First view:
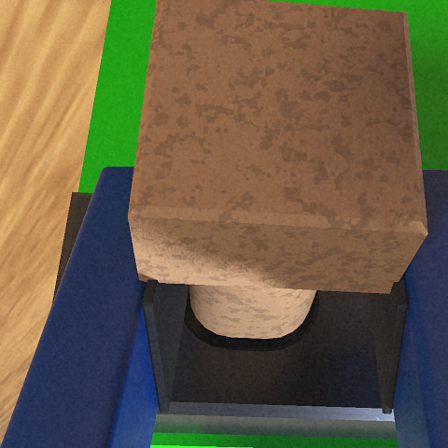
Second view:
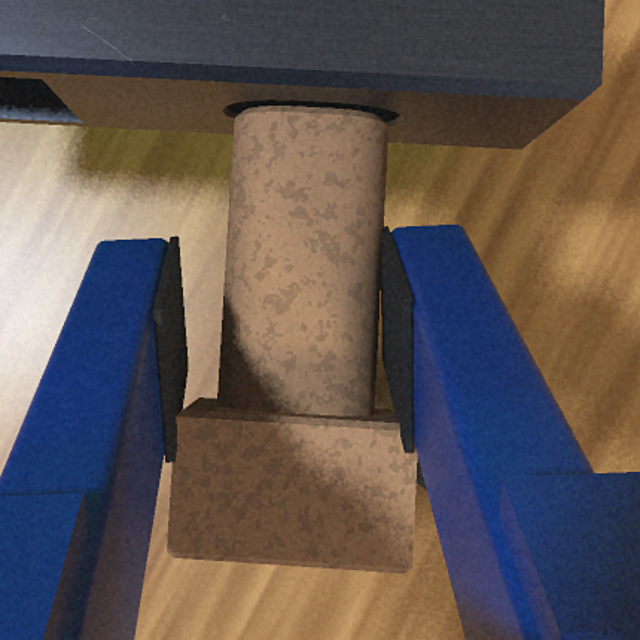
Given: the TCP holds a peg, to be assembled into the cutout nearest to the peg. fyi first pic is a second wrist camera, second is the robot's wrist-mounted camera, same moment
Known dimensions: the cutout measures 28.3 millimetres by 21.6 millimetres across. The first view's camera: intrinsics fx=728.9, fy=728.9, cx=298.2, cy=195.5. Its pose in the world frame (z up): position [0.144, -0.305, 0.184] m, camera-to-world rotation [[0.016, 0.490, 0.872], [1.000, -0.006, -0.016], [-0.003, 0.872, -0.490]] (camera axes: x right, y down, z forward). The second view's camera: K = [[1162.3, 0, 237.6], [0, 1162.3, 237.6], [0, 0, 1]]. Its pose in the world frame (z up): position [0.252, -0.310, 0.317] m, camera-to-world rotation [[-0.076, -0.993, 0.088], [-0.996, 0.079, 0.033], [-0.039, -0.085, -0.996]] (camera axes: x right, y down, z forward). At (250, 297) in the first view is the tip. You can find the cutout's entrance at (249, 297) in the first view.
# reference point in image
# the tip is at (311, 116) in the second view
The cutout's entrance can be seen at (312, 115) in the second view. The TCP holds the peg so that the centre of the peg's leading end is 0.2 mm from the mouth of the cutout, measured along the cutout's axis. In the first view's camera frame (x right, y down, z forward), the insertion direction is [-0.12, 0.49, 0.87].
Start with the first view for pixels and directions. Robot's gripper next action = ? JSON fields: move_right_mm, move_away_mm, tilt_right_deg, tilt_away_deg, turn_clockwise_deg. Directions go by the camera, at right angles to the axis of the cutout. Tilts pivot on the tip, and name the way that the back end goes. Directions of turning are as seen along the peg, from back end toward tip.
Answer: {"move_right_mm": -0.2, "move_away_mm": 0.0, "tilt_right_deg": 0, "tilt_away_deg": 0, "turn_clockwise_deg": 0}
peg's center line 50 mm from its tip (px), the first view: (270, 175)
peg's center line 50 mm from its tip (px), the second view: (294, 423)
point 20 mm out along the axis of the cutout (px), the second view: (305, 236)
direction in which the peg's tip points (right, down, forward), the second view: [0.06, -0.99, 0.08]
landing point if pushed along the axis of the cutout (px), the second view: (311, 115)
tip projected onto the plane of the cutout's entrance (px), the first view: (250, 297)
